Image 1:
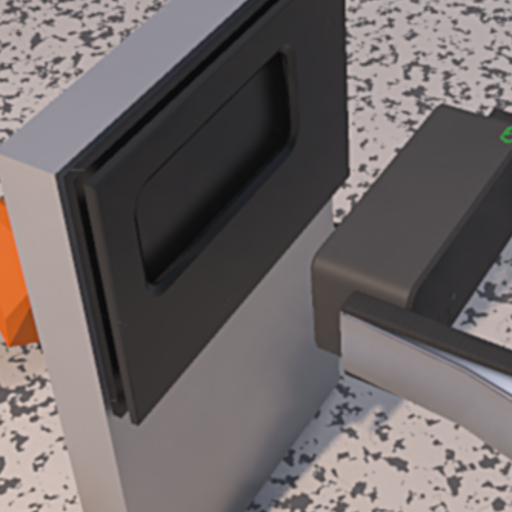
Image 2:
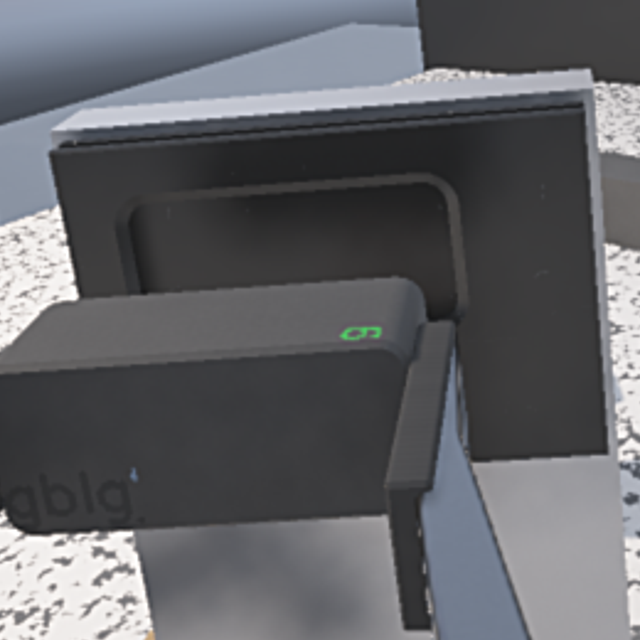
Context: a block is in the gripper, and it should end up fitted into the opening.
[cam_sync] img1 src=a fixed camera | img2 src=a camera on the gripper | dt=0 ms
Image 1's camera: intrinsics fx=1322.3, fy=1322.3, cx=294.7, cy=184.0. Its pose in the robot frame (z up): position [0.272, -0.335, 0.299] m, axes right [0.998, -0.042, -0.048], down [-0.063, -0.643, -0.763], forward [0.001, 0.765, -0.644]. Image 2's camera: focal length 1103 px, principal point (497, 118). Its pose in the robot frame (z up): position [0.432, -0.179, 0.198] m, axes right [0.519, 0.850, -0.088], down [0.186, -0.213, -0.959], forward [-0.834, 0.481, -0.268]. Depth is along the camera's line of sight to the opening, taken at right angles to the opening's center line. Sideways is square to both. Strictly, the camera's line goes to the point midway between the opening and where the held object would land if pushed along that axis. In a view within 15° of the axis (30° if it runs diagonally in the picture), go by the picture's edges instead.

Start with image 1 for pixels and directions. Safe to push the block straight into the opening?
Yes. It's lined up and straight, so slide it straight in.
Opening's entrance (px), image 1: (224, 166)
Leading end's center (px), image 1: (380, 220)
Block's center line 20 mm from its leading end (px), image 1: (473, 252)
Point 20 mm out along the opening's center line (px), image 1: (308, 195)
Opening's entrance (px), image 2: (292, 265)
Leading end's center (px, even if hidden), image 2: (241, 366)
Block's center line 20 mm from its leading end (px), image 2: (200, 443)
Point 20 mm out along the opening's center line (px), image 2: (266, 315)
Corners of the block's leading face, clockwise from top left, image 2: (43, 305), (416, 278), (434, 426), (74, 449)
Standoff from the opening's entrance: 36.3 mm
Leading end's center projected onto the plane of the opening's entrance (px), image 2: (293, 264)
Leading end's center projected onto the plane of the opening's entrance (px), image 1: (225, 166)
